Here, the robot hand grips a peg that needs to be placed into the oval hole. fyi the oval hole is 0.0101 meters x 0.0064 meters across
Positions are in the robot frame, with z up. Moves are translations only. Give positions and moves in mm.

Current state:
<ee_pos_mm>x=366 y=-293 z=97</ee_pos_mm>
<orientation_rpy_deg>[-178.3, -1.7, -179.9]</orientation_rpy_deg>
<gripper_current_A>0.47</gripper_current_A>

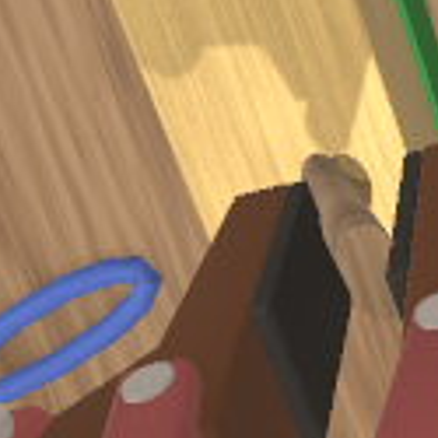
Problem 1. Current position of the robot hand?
x=366 y=-293 z=97

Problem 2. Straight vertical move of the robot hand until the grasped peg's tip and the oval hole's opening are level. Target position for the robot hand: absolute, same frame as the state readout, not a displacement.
x=366 y=-293 z=86
